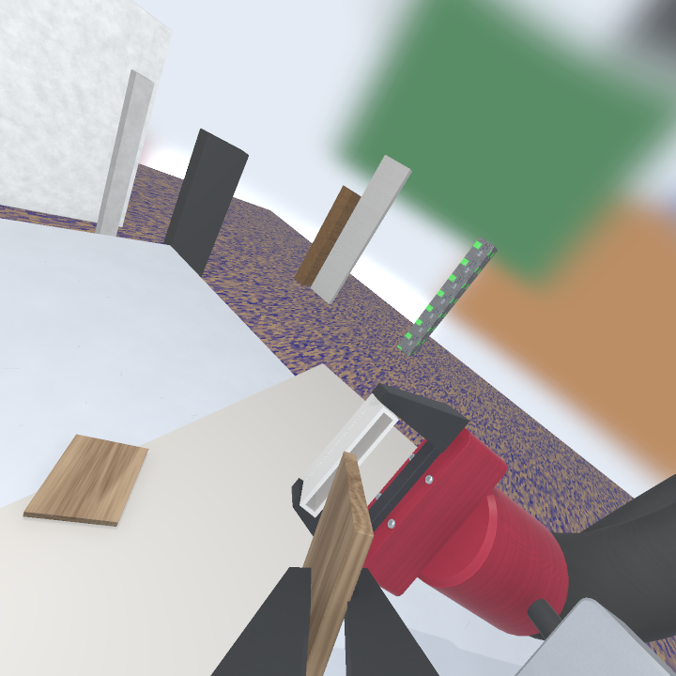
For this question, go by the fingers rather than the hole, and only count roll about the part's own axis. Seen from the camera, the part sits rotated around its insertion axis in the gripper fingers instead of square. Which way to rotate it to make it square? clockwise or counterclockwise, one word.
counterclockwise
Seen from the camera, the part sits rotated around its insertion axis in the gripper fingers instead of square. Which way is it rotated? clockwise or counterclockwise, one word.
clockwise
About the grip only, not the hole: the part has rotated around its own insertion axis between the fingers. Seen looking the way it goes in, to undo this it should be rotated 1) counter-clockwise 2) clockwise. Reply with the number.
1
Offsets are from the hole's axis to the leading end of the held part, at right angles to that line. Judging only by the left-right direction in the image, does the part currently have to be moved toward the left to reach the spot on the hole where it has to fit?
No
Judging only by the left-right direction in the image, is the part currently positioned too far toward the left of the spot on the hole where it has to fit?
Yes
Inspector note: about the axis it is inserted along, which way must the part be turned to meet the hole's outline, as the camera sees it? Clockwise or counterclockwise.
clockwise
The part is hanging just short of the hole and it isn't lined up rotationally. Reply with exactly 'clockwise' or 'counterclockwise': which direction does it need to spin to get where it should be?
clockwise
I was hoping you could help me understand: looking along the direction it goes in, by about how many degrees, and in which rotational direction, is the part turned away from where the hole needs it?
20.9° counterclockwise
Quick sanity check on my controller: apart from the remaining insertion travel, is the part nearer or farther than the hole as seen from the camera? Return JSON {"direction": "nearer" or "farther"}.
{"direction": "farther"}
